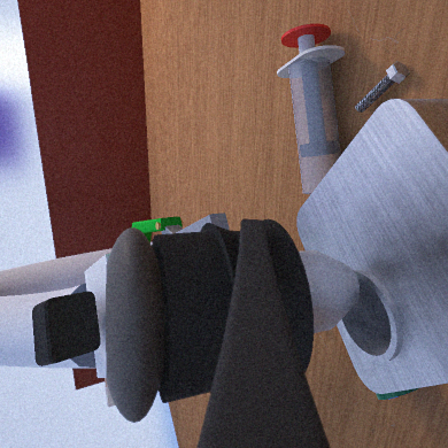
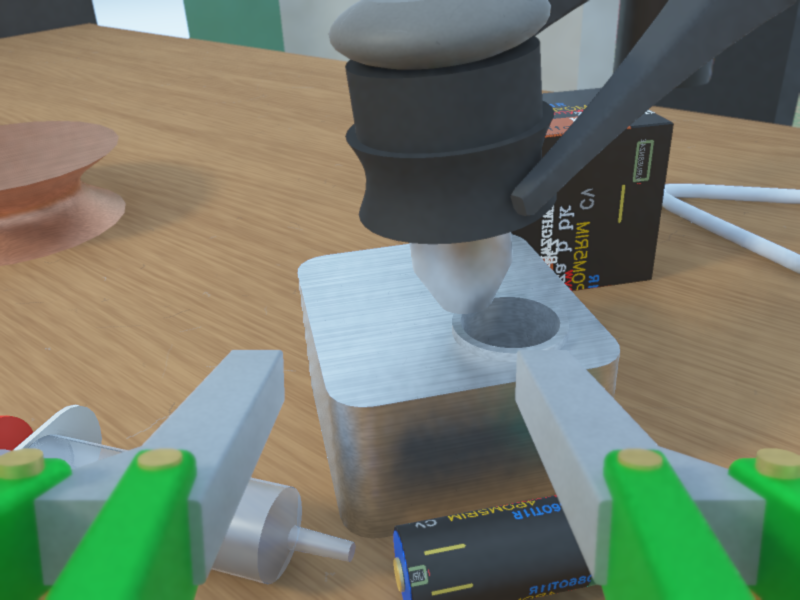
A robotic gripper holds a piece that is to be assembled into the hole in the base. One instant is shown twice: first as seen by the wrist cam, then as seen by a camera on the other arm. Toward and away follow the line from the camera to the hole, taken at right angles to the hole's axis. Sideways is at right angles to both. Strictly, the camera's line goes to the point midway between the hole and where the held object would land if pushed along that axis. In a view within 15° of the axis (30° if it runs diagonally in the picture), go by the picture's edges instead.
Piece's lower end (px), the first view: (346, 284)
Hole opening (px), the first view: (362, 315)
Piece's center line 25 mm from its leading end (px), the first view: (280, 294)
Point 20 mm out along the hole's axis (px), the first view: (313, 331)
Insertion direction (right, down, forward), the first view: [0.91, -0.09, 0.39]
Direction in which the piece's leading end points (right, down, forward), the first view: [0.93, -0.01, 0.36]
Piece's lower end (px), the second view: (466, 300)
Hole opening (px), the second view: (510, 321)
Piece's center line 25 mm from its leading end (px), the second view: (457, 211)
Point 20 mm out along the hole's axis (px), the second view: (512, 251)
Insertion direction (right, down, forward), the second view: [0.04, 0.87, 0.49]
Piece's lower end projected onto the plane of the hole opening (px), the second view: (466, 316)
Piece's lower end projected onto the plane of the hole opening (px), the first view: (357, 281)

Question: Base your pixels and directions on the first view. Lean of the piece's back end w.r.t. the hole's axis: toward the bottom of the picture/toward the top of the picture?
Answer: Up

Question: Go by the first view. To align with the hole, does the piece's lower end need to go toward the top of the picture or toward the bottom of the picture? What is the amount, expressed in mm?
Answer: 11 mm down

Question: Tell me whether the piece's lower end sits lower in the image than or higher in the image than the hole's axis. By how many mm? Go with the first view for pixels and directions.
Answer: 11 mm higher
